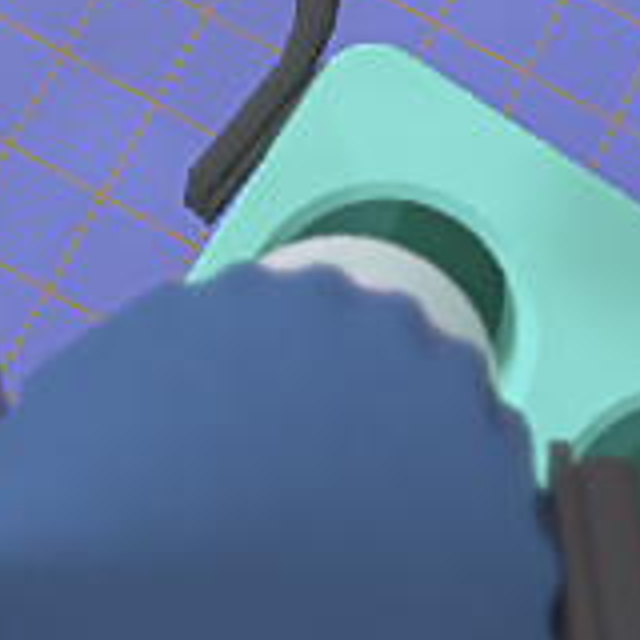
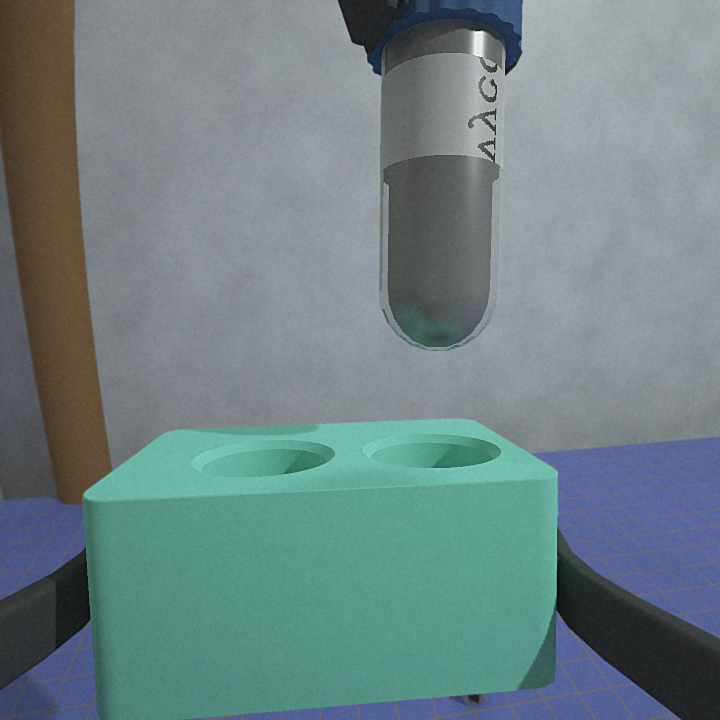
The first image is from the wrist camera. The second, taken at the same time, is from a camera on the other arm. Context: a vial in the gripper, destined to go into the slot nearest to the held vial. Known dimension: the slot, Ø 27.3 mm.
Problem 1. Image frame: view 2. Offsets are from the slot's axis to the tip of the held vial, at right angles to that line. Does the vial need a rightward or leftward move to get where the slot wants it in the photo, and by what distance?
Leftward, 1.6 mm
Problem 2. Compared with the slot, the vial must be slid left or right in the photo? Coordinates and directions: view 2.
Left
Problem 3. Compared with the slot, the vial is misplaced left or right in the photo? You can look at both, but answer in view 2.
Right
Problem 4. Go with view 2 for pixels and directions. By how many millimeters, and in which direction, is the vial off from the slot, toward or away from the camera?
2.1 mm away from the camera
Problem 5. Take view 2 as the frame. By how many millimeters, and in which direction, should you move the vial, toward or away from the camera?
2.1 mm toward the camera
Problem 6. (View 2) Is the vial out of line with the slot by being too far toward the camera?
No
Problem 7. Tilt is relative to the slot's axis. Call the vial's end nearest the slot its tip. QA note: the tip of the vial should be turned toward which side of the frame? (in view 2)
Right
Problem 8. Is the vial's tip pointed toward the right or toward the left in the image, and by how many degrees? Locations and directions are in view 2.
Toward the left, 2°
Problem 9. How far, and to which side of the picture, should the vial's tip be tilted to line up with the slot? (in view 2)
2° to the right
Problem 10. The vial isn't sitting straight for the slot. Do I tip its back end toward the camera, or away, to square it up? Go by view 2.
Toward
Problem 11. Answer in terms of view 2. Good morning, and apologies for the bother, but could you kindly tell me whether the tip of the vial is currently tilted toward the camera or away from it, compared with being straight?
Toward
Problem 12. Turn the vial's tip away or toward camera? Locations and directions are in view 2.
away
